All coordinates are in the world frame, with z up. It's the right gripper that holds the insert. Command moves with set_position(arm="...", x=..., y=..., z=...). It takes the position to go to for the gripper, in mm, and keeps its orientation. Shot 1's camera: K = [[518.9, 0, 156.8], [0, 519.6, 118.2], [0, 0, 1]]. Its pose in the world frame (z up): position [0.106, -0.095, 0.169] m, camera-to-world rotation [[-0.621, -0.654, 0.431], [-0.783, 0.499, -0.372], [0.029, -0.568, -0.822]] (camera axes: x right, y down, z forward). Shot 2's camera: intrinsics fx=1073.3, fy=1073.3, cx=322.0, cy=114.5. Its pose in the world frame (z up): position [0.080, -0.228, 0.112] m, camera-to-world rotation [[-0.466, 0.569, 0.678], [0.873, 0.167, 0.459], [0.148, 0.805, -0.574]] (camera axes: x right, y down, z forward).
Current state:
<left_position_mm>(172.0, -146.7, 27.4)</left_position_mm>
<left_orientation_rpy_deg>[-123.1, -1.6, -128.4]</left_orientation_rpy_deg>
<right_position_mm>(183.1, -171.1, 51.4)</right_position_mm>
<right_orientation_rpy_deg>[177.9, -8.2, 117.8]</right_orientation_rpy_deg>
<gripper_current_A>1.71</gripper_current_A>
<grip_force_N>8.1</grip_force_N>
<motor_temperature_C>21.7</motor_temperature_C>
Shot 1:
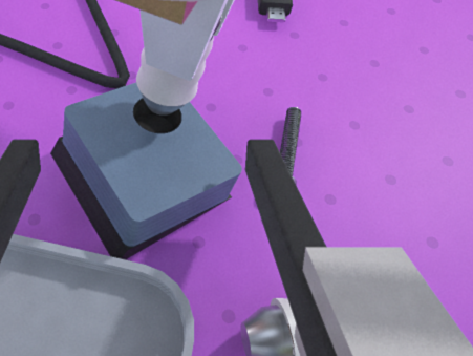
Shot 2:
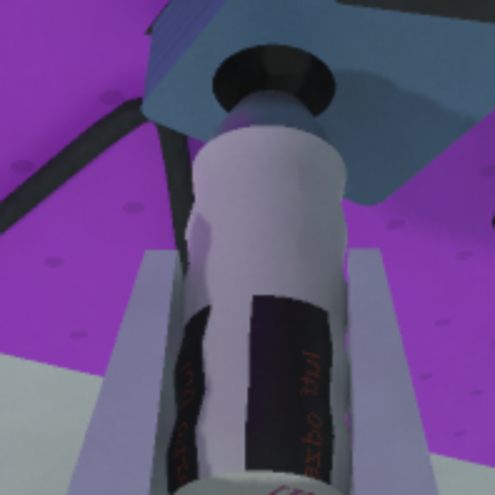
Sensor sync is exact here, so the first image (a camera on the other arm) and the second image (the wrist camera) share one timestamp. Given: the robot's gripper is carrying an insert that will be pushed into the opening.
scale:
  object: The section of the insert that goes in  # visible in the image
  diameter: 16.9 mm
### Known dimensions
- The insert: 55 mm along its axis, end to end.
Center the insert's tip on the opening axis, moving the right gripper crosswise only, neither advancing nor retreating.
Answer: set_position(arm="right", x=183.2, y=-170.7, z=51.5)
